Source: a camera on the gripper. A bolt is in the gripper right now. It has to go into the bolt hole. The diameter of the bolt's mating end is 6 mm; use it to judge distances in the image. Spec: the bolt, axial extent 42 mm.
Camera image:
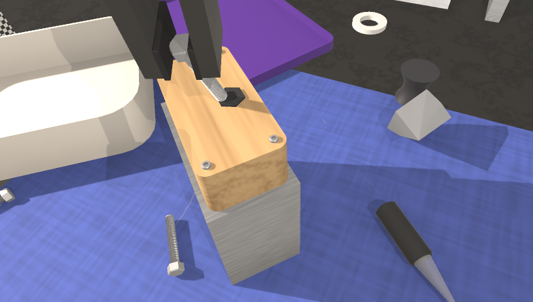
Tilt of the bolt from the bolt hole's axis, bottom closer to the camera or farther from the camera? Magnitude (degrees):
Farther, 16°

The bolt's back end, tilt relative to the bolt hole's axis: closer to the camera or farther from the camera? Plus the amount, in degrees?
Closer, 16°

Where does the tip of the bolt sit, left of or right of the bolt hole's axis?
Left

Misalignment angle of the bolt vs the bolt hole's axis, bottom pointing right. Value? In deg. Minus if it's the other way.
15
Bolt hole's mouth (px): x=230, y=96
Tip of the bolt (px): x=221, y=96
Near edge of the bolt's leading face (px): x=223, y=101
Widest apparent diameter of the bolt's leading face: 12 px
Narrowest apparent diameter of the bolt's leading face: 10 px
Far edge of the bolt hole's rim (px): x=229, y=91
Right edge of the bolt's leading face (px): x=227, y=94
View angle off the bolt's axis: 36°
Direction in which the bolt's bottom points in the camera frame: [0.25, 0.35, 0.90]
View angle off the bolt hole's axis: 48°
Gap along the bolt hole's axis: 1 mm
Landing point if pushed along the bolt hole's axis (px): x=222, y=98
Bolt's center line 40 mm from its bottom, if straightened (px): x=205, y=20
